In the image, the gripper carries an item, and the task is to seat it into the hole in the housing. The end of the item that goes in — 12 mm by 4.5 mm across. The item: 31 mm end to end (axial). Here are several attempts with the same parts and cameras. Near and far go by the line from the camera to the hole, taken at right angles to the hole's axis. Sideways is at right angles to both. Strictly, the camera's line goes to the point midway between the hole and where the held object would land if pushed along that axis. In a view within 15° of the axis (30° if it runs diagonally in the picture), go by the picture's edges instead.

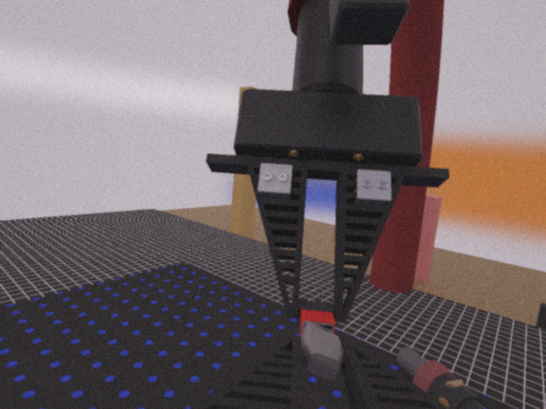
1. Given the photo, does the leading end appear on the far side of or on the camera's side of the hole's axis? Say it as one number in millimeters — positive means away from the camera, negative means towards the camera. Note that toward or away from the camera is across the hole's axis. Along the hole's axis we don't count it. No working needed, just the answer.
0
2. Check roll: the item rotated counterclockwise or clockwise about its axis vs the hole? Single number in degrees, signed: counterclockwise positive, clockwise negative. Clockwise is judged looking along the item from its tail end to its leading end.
-15
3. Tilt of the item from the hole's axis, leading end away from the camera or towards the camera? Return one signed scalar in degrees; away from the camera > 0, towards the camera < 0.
0
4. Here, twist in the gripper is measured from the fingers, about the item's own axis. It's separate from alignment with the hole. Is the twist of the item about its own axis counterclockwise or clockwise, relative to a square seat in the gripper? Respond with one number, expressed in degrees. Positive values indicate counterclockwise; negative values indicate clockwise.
-15
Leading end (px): (317, 329)
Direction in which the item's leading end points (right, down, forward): [0.08, -0.01, 1.00]
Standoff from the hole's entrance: 0 mm

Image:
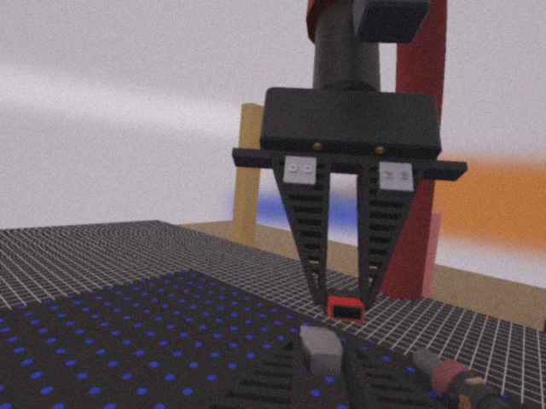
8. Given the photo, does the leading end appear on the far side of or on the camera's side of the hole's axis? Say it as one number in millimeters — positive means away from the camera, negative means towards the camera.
3
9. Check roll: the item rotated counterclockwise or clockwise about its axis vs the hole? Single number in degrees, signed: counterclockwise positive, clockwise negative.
0
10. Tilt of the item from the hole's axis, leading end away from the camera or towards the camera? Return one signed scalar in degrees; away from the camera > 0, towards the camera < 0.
-2
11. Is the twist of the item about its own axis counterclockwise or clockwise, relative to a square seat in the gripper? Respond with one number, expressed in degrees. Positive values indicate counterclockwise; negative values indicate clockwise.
0
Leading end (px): (313, 331)
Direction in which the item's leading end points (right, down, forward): [-0.01, 0.04, 1.00]
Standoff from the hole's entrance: 3 mm

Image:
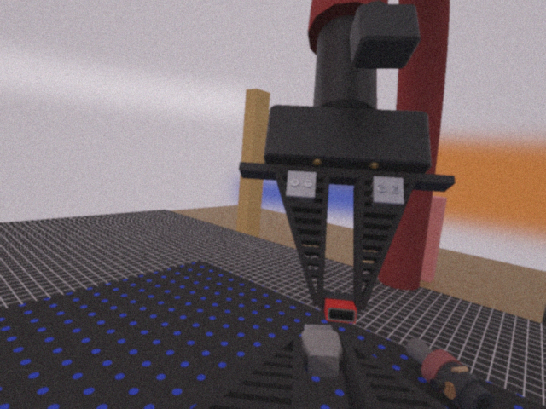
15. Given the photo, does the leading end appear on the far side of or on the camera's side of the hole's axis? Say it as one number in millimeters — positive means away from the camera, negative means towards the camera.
-5
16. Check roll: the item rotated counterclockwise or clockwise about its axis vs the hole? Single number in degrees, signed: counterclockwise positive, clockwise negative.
4
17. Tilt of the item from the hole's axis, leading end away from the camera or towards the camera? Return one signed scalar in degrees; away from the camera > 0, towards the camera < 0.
0
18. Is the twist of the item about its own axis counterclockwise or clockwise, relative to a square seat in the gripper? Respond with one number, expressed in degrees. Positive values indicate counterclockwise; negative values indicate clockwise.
4
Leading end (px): (317, 329)
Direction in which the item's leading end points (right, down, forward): [0.08, -0.01, 1.00]
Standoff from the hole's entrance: 25 mm

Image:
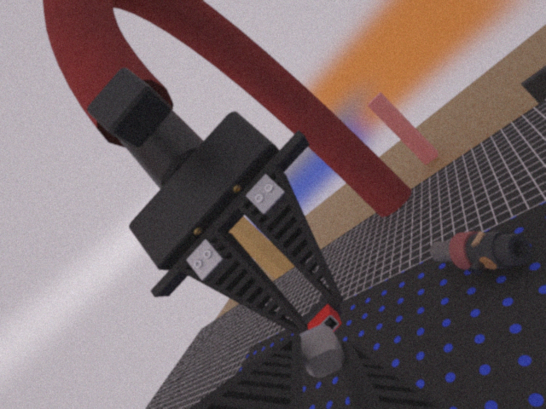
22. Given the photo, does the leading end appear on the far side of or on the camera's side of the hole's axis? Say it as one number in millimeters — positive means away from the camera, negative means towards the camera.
-3
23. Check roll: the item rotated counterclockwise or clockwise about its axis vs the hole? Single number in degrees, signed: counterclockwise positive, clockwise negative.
-23
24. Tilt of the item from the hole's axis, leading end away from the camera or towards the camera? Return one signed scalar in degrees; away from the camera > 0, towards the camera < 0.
4
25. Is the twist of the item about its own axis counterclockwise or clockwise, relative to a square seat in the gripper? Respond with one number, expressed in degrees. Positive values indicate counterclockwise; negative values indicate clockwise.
29
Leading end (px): (313, 332)
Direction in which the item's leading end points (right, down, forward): [-0.01, 0.07, 1.00]
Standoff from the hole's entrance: 11 mm

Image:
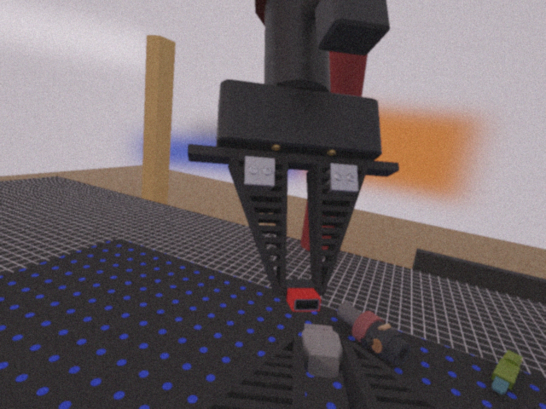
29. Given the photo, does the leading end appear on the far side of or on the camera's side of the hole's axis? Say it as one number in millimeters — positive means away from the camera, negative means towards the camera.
-3
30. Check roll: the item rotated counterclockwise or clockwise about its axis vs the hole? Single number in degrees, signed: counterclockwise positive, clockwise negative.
0
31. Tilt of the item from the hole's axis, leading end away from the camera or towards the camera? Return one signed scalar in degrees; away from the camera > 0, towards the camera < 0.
15
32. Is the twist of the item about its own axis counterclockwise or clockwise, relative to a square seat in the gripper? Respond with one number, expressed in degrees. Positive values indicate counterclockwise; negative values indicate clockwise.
0
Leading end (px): (317, 329)
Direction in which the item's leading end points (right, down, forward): [0.08, -0.01, 1.00]
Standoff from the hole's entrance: 26 mm

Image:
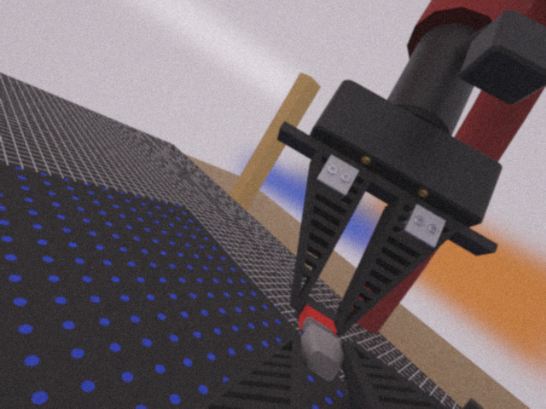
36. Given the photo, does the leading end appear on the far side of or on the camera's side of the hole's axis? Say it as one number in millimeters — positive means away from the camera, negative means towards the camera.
0
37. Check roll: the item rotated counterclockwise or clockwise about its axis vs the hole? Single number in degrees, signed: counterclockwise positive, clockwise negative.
0
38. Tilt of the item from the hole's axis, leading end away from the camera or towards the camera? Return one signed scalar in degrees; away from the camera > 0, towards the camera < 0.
1
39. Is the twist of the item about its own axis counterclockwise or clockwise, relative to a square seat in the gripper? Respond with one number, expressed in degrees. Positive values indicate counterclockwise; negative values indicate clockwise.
-27
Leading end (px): (317, 330)
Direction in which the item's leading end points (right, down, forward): [0.08, 0.01, 1.00]
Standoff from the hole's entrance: 0 mm

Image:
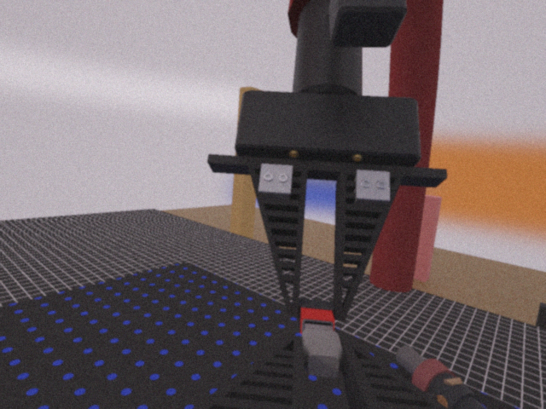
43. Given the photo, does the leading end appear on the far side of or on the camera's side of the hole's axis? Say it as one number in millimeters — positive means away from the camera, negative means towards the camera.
0
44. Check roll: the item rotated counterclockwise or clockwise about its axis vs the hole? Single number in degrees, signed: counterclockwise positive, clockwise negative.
0
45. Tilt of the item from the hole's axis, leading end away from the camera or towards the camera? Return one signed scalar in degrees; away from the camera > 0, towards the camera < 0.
0
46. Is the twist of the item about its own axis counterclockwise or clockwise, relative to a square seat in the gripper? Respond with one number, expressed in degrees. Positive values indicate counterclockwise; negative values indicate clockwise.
0
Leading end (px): (317, 329)
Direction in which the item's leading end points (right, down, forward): [0.08, -0.01, 1.00]
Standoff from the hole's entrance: 3 mm

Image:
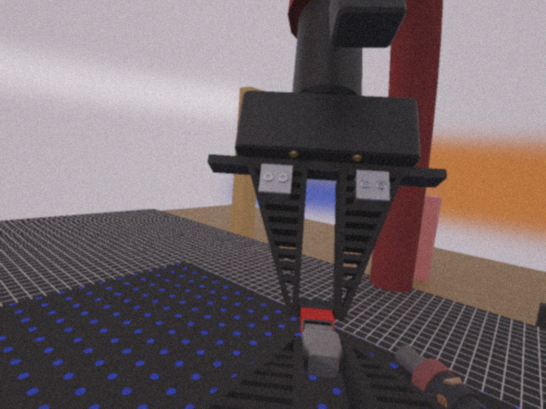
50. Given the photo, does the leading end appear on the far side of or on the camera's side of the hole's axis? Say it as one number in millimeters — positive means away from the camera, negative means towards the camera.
0
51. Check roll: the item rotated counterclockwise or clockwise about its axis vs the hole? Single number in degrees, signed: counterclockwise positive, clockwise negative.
0
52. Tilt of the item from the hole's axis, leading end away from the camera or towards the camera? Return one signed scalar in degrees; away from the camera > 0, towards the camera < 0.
0
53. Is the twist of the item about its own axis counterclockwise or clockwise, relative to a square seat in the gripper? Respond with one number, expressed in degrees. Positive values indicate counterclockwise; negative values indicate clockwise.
0
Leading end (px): (317, 329)
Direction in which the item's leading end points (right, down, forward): [0.08, -0.01, 1.00]
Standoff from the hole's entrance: 3 mm
